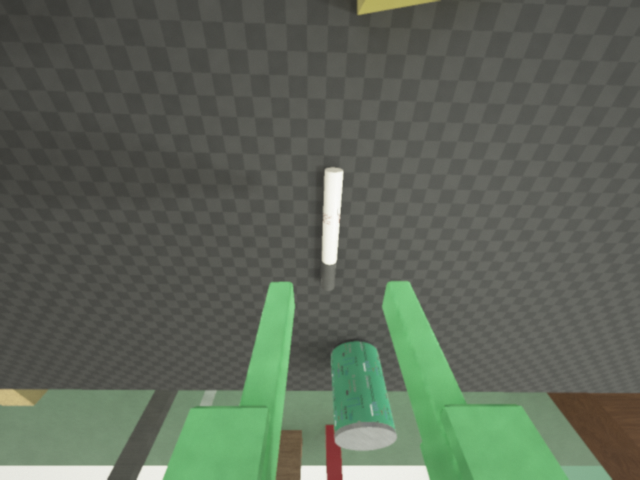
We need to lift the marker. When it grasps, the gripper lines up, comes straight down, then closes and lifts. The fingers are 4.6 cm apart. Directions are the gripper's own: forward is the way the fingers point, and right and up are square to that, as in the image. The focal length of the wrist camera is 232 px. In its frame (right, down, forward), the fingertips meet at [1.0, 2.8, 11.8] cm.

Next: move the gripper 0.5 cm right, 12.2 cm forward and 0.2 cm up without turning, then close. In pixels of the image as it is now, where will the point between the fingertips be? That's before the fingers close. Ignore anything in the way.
[334, 197]

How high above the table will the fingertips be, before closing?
0.8 cm

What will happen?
It's held firmly, and lifts cleanly.
